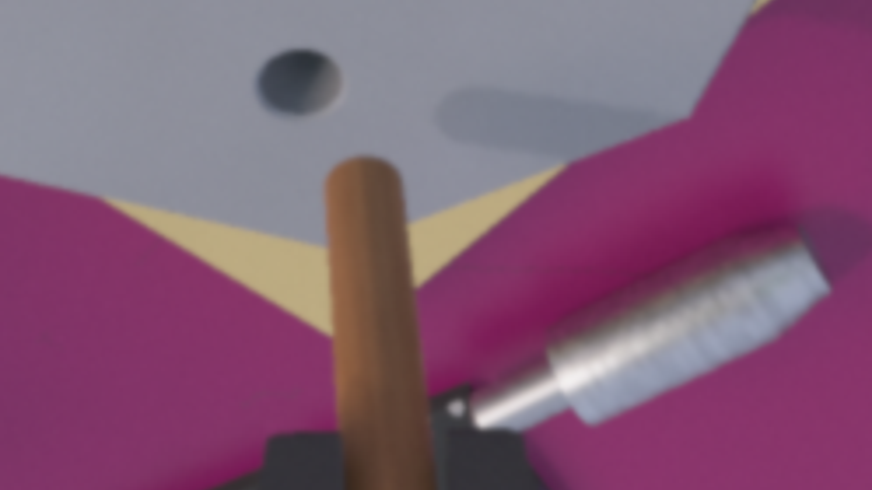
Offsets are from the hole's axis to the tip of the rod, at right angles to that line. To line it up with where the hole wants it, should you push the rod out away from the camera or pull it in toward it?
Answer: Pull in
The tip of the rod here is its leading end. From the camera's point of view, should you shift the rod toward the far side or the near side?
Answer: The near side
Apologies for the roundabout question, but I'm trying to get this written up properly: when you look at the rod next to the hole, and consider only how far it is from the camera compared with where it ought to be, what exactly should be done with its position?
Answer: Move it closer to the camera
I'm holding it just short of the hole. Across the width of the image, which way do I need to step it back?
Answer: To the left.
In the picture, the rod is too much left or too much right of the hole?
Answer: Too much right
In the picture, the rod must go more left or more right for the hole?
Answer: More left
